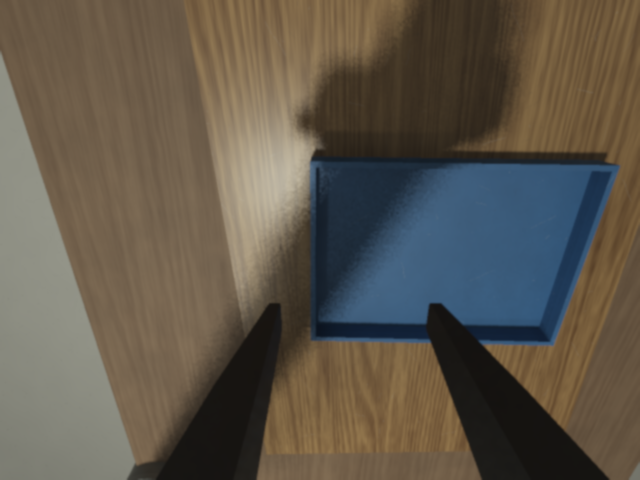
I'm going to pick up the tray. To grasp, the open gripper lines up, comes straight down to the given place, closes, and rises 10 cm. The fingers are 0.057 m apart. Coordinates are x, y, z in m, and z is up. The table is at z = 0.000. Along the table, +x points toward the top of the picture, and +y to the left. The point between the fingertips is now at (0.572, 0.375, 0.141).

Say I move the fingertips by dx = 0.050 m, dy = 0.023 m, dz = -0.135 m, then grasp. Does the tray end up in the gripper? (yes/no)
no

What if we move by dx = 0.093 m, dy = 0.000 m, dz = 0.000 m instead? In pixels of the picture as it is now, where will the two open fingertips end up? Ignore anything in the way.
(266, 43) and (470, 39)

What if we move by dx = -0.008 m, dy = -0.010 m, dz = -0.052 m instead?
(313, 269) and (418, 268)

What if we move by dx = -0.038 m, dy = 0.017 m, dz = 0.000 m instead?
(247, 384) and (377, 385)
